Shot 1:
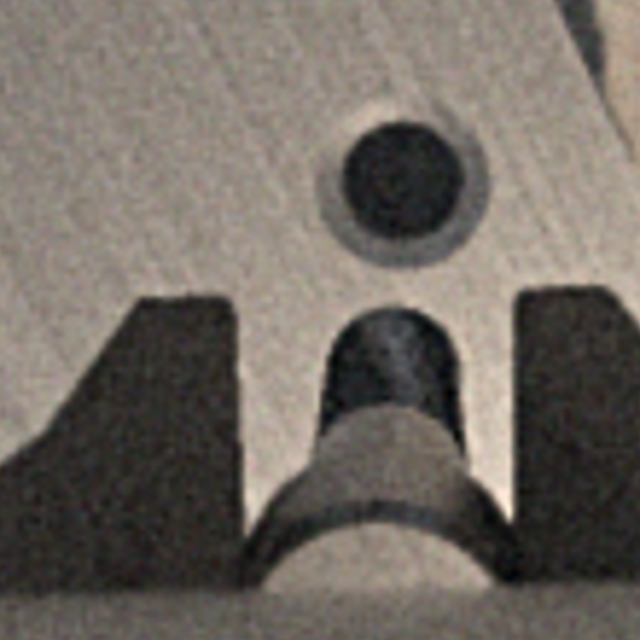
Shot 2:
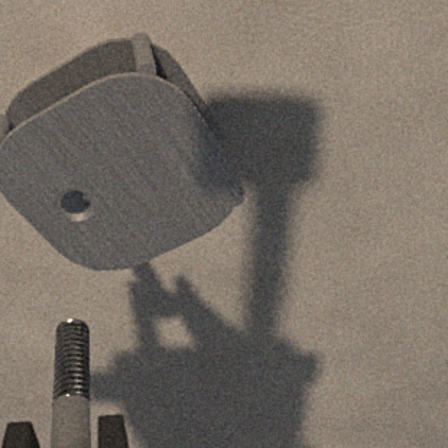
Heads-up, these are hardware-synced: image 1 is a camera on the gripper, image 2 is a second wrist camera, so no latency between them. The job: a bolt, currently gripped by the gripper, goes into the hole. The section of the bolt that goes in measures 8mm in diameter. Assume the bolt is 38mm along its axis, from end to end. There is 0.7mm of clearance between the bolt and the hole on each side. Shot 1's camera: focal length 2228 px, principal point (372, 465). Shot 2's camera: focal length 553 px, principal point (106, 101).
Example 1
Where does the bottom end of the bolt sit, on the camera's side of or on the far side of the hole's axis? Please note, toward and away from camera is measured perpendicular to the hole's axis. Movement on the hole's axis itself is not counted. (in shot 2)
camera's side
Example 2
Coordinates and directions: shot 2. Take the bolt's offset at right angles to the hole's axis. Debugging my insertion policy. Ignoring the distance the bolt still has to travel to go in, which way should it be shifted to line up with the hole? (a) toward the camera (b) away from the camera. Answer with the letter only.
b
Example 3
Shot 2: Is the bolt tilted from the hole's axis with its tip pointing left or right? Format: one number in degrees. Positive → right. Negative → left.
0
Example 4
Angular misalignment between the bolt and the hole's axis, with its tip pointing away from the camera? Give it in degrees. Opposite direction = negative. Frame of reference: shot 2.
1
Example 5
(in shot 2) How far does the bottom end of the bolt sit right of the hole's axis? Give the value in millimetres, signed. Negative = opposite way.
-0.3
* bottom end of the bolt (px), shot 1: (393, 369)
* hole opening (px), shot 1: (402, 185)
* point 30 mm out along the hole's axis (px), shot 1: (396, 285)
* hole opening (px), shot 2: (76, 204)
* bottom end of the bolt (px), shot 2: (72, 329)
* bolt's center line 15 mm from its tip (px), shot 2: (71, 391)
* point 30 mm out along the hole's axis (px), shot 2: (74, 286)
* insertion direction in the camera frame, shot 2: [-0.04, -0.53, 0.85]
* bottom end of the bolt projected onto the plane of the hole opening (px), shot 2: (75, 201)
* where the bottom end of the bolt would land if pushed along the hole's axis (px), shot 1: (403, 204)
